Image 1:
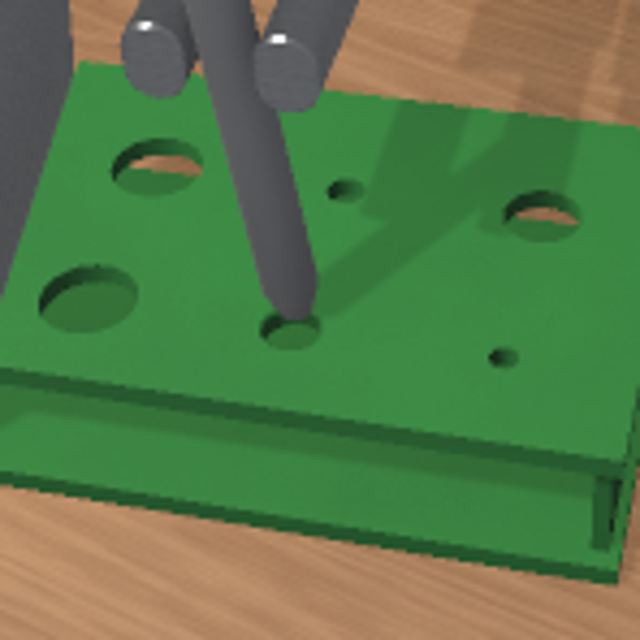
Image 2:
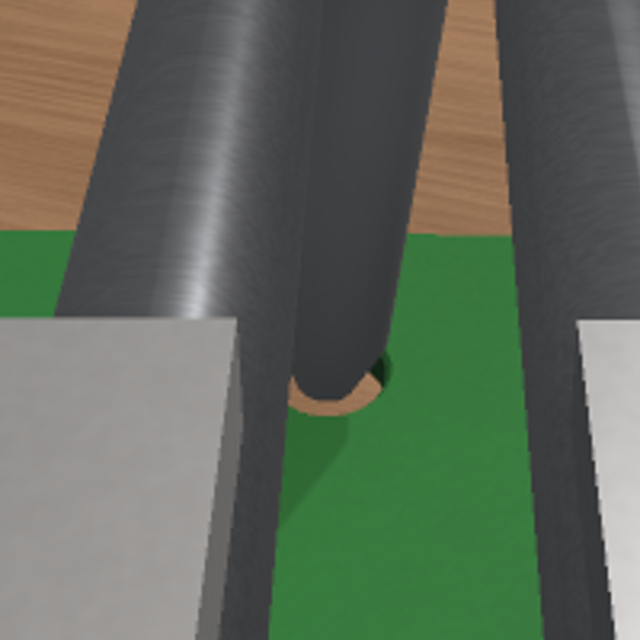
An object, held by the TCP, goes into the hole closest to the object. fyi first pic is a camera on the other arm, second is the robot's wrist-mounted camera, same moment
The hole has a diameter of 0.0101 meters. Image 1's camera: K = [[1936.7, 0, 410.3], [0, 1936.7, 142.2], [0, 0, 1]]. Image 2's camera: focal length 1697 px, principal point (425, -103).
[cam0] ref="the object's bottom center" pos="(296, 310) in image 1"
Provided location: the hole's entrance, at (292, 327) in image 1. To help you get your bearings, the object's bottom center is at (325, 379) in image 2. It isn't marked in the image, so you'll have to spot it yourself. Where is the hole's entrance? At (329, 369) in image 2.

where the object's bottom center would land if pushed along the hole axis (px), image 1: (297, 316)
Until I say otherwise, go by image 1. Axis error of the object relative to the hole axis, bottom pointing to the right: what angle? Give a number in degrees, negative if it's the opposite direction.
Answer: 7
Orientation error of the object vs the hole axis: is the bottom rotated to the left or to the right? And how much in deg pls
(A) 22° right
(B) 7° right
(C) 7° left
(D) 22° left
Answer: B
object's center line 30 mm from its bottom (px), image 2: (368, 100)
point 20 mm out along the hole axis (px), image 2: (324, 190)
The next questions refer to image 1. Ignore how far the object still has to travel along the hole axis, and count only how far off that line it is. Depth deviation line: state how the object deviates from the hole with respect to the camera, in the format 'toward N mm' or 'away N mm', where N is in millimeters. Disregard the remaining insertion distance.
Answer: away 2.5 mm
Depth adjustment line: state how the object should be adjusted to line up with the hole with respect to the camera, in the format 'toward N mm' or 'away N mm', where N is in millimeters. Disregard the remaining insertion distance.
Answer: toward 2.5 mm
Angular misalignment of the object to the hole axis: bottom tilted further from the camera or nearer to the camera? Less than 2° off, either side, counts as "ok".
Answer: nearer
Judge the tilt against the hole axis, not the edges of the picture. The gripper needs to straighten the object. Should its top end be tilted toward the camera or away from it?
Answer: toward
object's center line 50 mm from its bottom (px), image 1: (234, 67)
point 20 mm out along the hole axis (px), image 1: (283, 238)
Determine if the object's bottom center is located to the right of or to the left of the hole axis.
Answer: right
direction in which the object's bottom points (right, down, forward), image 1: [0.16, 0.79, 0.59]
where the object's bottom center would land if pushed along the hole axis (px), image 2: (325, 392)
